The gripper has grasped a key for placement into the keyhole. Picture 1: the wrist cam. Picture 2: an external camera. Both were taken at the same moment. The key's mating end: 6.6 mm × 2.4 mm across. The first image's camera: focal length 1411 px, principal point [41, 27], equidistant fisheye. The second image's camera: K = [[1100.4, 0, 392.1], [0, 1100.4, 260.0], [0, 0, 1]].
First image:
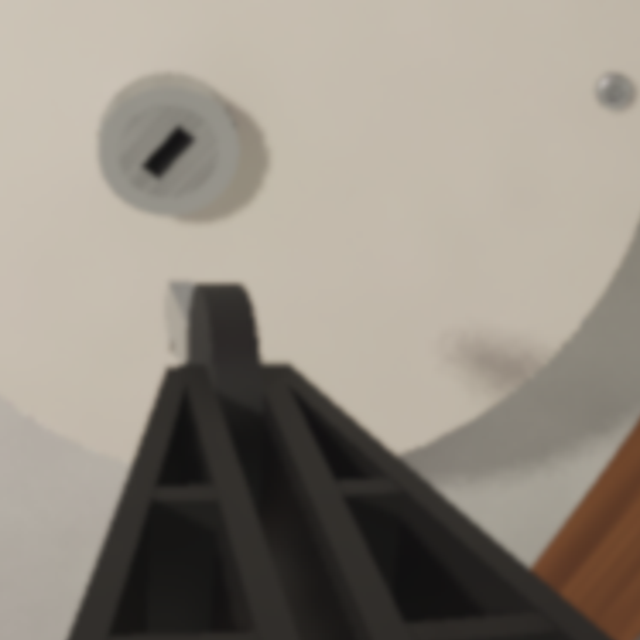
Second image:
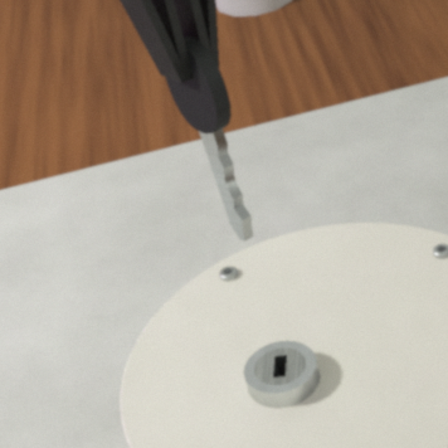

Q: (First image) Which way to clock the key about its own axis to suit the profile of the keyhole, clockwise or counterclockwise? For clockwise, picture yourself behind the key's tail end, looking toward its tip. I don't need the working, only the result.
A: Clockwise

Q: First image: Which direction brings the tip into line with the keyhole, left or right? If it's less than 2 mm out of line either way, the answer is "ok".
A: ok

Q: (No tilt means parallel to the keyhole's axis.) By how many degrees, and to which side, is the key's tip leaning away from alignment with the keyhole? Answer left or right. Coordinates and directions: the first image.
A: 5 degrees, left

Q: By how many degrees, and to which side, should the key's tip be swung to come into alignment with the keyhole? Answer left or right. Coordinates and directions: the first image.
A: 5 degrees, right

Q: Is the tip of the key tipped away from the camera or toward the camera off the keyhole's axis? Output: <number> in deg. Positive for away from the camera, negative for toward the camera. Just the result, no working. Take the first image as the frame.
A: 15

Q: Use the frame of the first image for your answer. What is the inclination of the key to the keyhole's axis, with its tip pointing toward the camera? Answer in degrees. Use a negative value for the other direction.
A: -15
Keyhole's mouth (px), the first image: [168, 152]
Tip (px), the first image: [176, 307]
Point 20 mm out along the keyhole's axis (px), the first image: [173, 220]
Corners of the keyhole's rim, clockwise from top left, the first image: [178, 124], [196, 138], [158, 180], [140, 165]
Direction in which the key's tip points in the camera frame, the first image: [0.00, -0.04, 1.00]
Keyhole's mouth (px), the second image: [280, 366]
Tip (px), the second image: [246, 238]
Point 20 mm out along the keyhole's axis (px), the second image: [264, 304]
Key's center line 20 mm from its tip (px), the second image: [218, 153]
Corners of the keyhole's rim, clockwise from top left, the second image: [274, 356], [287, 355], [285, 376], [272, 377]
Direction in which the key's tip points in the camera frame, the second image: [0.24, 0.88, 0.41]
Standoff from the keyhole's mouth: 39.8 mm
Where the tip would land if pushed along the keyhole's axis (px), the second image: [279, 367]
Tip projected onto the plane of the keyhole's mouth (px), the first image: [167, 153]

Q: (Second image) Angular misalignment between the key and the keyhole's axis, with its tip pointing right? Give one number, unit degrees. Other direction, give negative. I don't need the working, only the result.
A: 4

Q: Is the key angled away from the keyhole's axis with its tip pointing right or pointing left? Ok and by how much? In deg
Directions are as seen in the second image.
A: Right, 4°
